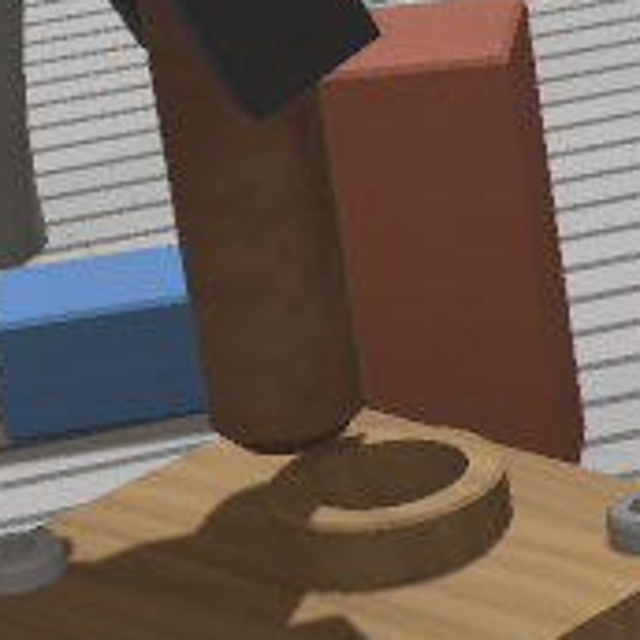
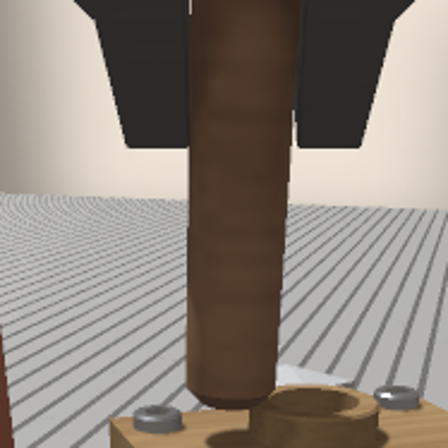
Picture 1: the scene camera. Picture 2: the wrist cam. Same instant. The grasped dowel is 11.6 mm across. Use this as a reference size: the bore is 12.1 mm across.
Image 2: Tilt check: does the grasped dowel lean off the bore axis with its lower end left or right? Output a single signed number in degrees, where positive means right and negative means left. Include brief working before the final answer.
Lower end at (230, 402)
30 mm back along its center line: (240, 130)
If it were straight, that would be at (234, 130)
The difference has a component of 5.9 px right
At about 8.93 px/mm, that's 5.9 / 8.93 = 0.7 mm
Its tail end leans asin(0.7 / 30) = 1° that way, so its lower end points left
Answer: -1
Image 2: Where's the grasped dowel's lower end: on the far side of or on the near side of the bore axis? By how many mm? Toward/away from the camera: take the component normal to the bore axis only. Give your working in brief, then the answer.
Image 2: lower end at (230, 402), bore at (314, 400)
Image 1: lower end at (291, 433), bore at (384, 473)
Let g be the gap along the axis, d the offset away from image 2's camera, and s the offset to the right in image 2
s ≈ -11.1 mm
In image 2 it looks -0.7 mm out along the axis: 0.97 g + 0.26 d + 0.01 s = -0.7
In image 1 it looks -6.2 mm across the axis (right is positive): 0.96 d + 0.28 s = -6.2
Solving: g = 0.3 mm, d = -3.2 mm
Answer: near side, 3.2 mm
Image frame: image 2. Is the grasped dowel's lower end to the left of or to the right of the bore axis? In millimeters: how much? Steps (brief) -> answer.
Lower end at (230, 402), bore at (314, 400)
Gap along the axis ≈ 0.2 mm
Pushed straight in, it lands at (229, 404)
Its miss has a component of 84.2 px left
Scale that way ≈ 7.61 px/mm
Offset = 84.2 / 7.61 = 11.1 mm
Answer: left, 11.1 mm
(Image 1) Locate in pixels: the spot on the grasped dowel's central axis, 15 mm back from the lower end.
(261, 245)
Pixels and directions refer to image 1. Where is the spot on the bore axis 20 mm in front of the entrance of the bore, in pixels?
(343, 213)
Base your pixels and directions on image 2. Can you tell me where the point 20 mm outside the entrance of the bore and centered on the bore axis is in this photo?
(325, 231)
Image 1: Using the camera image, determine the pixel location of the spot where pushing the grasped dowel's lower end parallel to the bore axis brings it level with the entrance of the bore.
(292, 436)
